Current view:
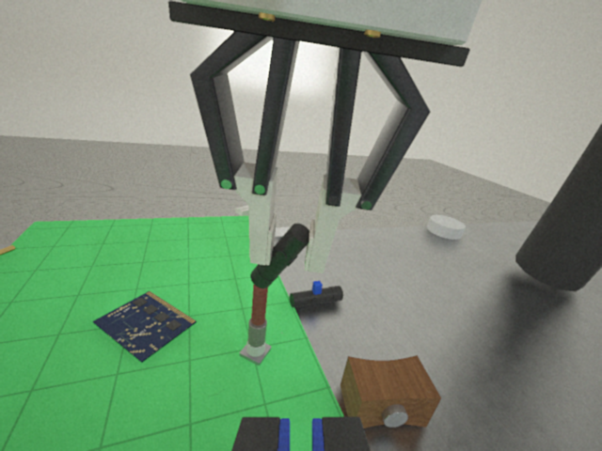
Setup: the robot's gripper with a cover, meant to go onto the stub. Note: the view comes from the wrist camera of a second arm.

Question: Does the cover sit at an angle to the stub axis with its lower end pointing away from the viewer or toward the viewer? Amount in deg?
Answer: Away, 20°
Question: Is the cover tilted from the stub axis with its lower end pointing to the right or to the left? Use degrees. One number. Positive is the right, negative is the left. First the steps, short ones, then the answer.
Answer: Lower end at [260, 278]
30 mm back along its center line: [283, 252]
If it were straight, that would be at [263, 237]
The difference has a component of 20.7 px to the right
At about 1.73 px/mm, that's 20.7 / 1.73 = 12.0 mm
Its tail end leans asin(12.0 / 30) = 24° that way, so its lower end points to the left
So: -24
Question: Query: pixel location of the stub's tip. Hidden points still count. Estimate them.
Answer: [260, 284]
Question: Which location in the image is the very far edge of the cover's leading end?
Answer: [262, 269]
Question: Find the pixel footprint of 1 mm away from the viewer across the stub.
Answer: 1.0
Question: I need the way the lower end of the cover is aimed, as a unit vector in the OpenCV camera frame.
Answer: [-0.52, 0.60, 0.60]
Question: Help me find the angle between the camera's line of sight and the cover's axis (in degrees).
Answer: 40°
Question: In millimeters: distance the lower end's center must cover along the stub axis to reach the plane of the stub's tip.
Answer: 5.9 mm
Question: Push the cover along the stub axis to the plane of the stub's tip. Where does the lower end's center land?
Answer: [260, 286]
